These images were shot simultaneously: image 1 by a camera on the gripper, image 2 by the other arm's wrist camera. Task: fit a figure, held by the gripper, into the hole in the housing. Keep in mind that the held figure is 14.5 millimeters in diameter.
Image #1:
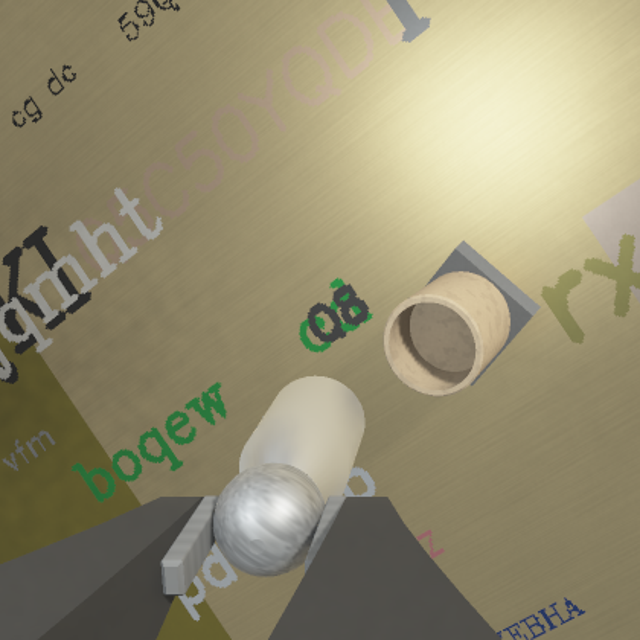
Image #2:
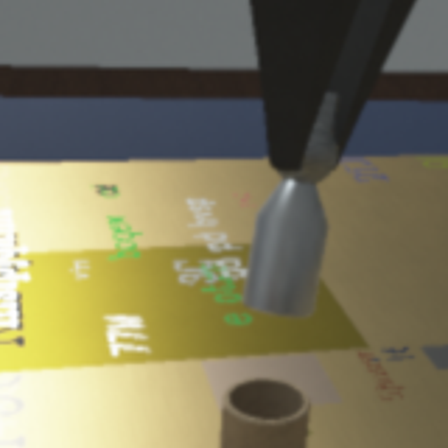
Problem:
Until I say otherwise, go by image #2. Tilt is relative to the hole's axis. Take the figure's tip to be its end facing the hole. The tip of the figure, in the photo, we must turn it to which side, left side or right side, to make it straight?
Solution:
right
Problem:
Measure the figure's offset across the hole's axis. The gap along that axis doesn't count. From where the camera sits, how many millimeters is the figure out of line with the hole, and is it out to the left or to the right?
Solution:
0.6 mm, to the right
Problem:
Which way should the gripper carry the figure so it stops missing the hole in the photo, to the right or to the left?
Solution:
It should carry it to the left.
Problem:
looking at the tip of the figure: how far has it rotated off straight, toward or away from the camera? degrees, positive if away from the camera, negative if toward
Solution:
-16°
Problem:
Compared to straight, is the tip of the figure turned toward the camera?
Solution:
Yes
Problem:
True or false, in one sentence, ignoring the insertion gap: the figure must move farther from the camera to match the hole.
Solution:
True, it must move farther from the camera.
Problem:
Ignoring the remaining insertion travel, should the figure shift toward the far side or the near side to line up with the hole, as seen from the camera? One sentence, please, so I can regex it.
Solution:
It should shift toward the far side.
